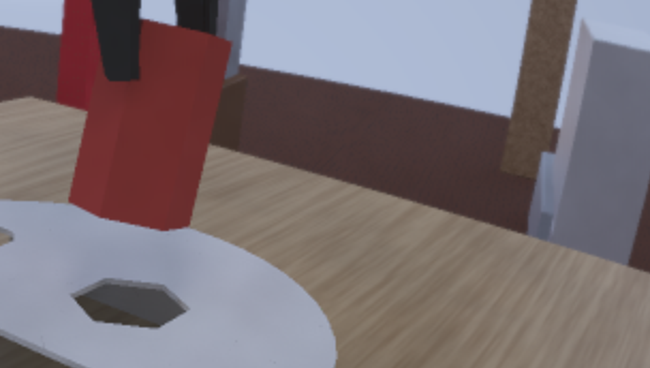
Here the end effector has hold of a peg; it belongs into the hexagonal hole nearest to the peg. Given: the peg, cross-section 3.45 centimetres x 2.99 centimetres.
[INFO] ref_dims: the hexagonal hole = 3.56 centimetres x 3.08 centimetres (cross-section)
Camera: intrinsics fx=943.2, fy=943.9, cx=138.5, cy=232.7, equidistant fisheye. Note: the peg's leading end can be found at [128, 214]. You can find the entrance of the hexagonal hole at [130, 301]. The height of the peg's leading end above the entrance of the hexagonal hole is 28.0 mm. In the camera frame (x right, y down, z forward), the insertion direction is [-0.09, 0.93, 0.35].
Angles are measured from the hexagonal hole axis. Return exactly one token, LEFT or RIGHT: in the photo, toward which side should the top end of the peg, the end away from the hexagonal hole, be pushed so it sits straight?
LEFT
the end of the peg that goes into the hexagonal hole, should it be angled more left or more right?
right
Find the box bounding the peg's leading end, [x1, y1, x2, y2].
[71, 199, 186, 230]
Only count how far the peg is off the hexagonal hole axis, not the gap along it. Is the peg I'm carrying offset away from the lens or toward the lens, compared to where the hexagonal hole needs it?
It's offset toward the lens.
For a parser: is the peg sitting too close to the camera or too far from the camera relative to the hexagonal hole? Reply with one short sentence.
It is too close to the camera.
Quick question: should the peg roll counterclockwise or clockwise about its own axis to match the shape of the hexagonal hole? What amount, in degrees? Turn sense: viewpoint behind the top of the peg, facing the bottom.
Clockwise, 7°
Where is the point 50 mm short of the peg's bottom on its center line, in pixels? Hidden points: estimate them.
[169, 37]
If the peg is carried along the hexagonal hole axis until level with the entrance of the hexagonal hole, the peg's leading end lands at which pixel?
[120, 305]
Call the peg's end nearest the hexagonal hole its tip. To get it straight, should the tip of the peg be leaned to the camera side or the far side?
Lean it 11° to the far side.
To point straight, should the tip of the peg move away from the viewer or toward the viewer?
away
